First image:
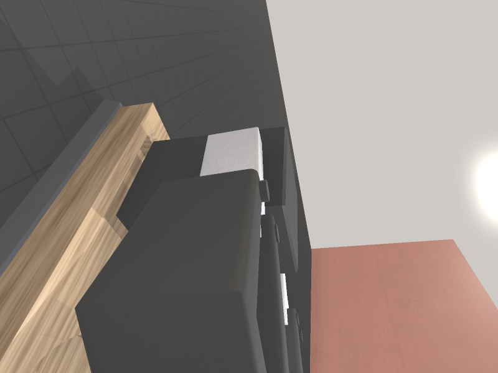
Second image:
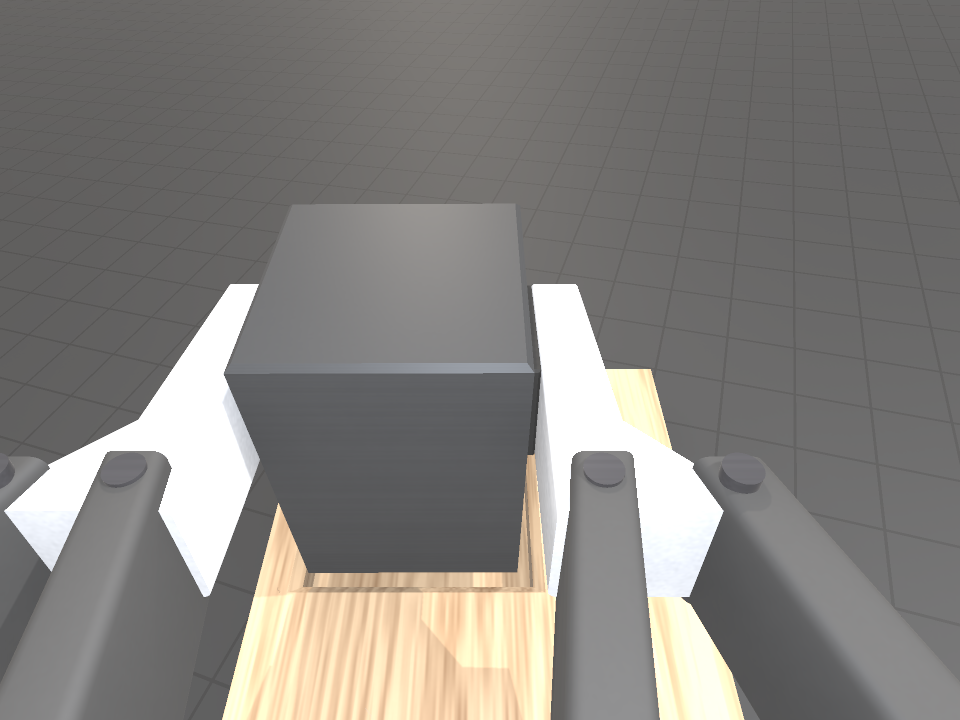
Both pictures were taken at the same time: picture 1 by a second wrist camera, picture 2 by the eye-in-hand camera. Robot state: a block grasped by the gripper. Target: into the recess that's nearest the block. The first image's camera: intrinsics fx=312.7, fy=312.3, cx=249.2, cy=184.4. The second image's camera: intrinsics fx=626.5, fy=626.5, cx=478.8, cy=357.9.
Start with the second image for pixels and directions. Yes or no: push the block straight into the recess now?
Yes. It's lined up and straight, so slide it straight in.
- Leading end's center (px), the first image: [156, 208]
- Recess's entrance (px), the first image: [157, 207]
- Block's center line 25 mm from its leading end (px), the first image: [214, 204]
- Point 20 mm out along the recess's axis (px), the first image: [203, 205]
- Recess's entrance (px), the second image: [424, 483]
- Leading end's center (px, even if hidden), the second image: [420, 486]
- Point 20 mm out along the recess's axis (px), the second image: [417, 422]
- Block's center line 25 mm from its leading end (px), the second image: [410, 408]
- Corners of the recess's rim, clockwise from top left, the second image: [337, 404], [522, 404], [533, 582], [300, 582]
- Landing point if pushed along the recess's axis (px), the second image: [420, 486]
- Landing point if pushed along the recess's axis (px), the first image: [155, 208]
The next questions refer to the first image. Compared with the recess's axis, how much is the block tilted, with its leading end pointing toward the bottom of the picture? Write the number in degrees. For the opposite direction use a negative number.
0
